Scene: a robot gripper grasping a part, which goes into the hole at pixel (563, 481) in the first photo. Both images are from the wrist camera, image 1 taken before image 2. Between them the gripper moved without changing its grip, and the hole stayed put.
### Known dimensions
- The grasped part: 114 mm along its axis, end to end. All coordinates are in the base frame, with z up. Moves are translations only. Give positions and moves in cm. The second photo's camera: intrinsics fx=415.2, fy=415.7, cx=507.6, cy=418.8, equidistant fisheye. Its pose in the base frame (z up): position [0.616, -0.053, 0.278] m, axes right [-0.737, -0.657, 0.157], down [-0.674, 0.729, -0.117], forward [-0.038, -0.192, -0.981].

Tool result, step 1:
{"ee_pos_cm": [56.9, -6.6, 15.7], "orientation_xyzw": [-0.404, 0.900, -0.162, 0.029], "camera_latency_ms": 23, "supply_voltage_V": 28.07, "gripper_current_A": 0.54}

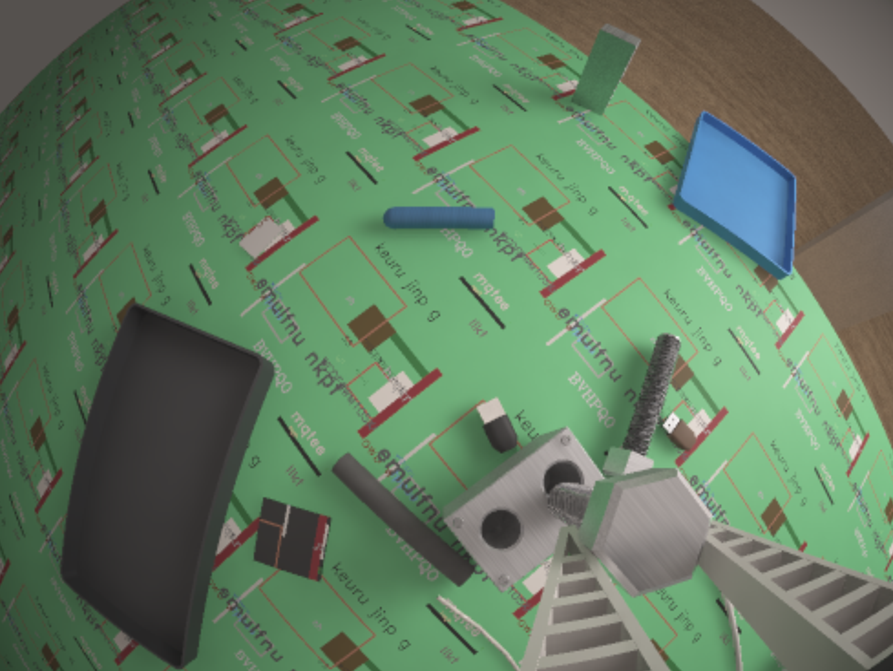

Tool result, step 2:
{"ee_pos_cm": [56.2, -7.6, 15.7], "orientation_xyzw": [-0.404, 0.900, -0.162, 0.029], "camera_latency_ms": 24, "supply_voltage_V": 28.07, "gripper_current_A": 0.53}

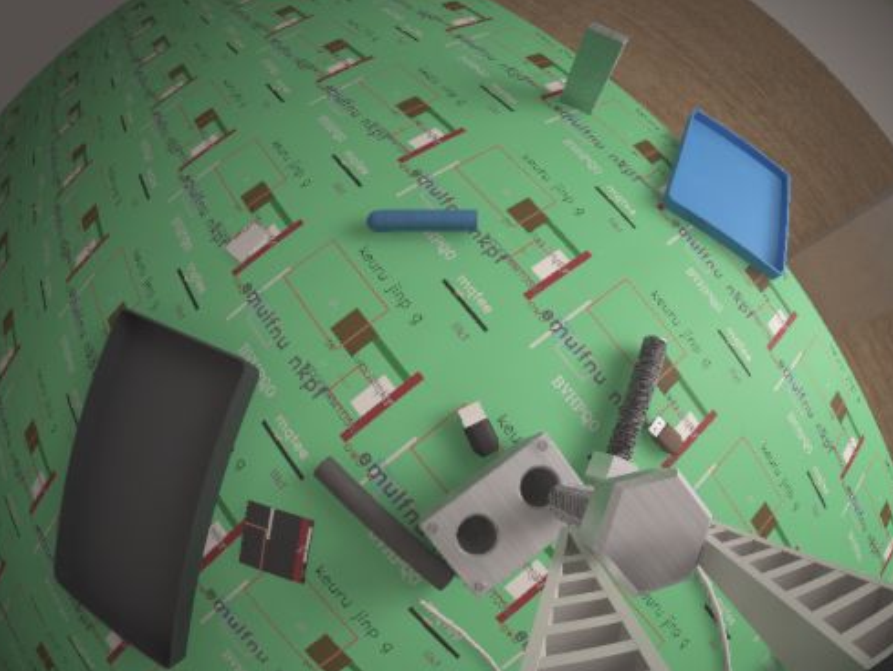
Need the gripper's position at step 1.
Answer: [56.9, -6.6, 15.7]
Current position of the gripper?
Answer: [56.2, -7.6, 15.7]
